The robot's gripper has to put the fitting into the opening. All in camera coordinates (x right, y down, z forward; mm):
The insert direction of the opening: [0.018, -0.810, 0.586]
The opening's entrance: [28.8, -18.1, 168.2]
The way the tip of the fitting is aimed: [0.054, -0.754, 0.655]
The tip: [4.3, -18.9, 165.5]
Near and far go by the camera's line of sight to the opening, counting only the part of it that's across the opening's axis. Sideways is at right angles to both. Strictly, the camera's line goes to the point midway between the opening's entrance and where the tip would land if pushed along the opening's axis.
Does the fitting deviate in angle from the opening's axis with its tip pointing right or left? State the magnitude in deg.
Right, 2°
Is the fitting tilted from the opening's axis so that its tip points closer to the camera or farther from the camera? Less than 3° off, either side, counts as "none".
Farther
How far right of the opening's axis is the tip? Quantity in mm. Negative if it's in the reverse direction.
-24.0
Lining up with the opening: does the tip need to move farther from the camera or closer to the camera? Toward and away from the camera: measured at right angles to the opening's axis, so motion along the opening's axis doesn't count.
Farther
